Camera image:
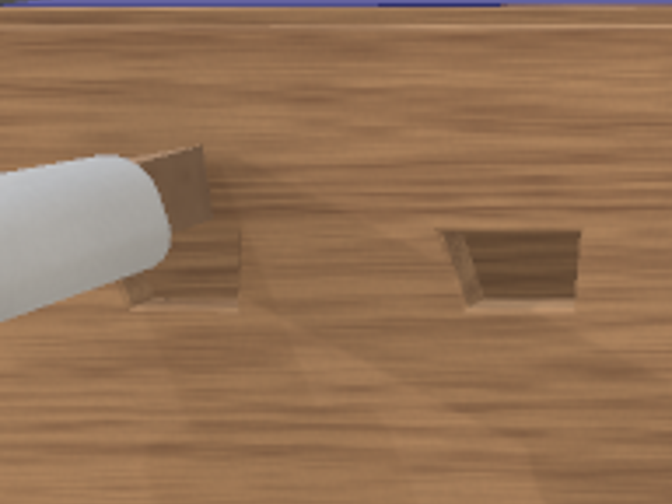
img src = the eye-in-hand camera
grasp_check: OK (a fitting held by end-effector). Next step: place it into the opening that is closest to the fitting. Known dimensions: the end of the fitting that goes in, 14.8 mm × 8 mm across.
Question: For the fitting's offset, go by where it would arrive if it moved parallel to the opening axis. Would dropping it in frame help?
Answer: Yes
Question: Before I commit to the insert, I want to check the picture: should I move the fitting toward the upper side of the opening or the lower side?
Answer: Move it toward the lower side in the picture.
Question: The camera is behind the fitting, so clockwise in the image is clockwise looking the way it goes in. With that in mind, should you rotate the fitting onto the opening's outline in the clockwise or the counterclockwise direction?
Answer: Rotate it in the clockwise direction.
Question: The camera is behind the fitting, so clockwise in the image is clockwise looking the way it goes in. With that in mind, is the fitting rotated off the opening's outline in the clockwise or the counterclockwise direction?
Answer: It's rotated off in the counterclockwise direction.
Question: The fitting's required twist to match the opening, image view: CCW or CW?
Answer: CW
